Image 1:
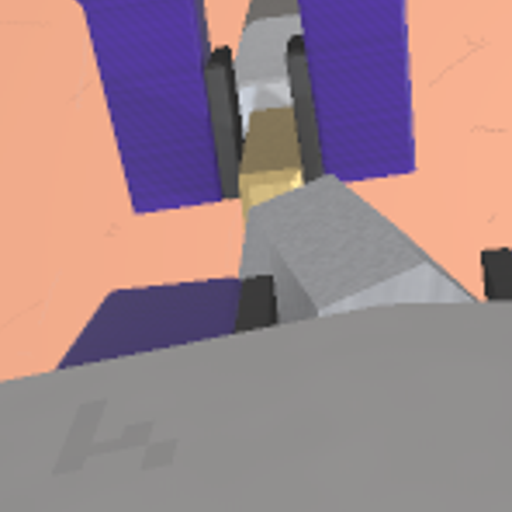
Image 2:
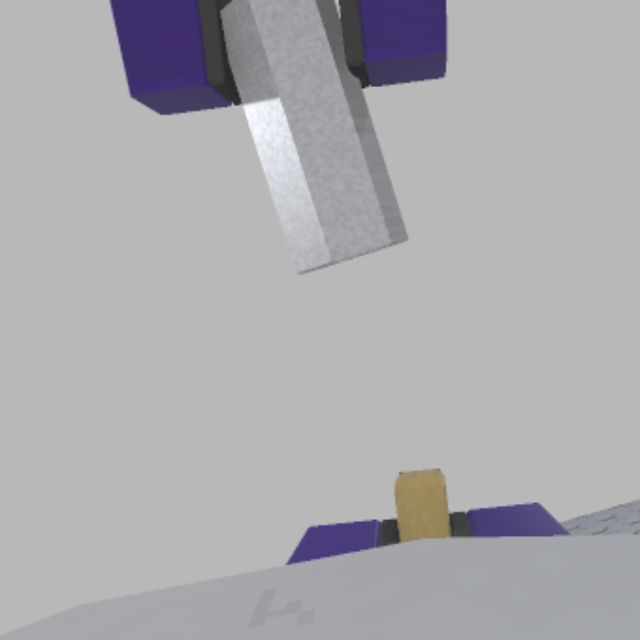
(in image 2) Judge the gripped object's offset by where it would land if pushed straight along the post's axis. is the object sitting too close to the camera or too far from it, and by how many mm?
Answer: too close to the camera, 2.8 mm

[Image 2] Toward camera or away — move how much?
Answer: 2.8 mm away from the camera.

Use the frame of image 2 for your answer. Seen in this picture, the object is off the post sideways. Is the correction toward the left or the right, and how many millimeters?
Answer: Toward the right, 5.0 mm

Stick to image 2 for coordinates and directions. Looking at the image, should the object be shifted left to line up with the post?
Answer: No

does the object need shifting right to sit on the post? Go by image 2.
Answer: yes

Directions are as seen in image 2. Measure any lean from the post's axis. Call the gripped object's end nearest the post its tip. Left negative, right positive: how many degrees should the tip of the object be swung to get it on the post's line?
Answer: -11.0°

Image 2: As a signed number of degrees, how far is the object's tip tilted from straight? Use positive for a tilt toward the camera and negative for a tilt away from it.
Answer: -3.9°
